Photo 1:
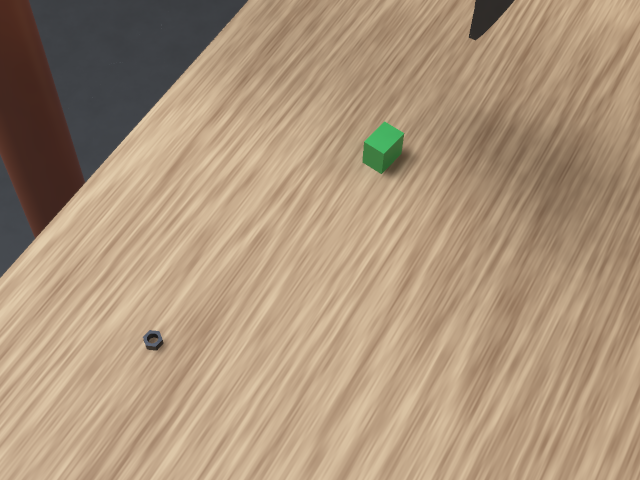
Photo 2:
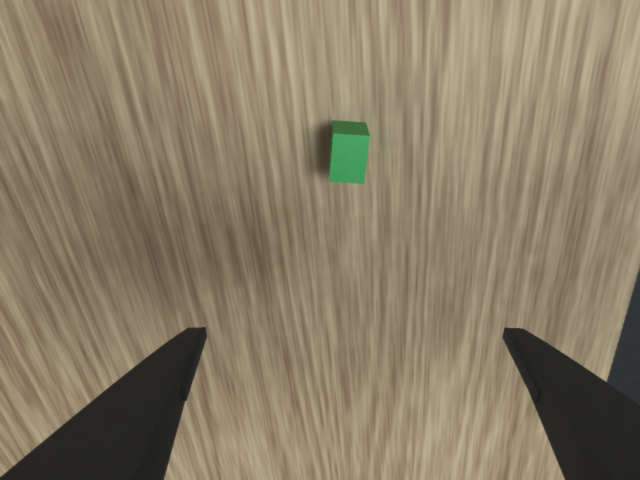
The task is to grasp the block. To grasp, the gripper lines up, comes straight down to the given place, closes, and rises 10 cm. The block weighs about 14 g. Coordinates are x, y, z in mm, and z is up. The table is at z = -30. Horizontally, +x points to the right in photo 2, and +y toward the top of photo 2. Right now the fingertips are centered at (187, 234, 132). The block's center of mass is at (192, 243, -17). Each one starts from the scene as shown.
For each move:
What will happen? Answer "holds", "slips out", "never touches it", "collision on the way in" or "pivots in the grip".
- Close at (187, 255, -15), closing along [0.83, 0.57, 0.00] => slips out
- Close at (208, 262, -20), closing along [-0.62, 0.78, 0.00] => never touches it
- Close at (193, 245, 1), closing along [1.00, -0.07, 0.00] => never touches it
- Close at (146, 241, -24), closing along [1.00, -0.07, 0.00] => collision on the way in
